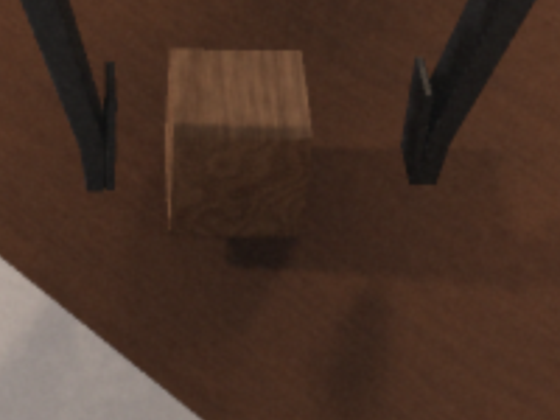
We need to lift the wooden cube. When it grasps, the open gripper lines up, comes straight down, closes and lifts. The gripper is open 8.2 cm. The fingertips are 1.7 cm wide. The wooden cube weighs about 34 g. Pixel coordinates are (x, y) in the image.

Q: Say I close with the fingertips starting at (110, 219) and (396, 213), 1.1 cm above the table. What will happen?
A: It's held firmly, and lifts cleanly.
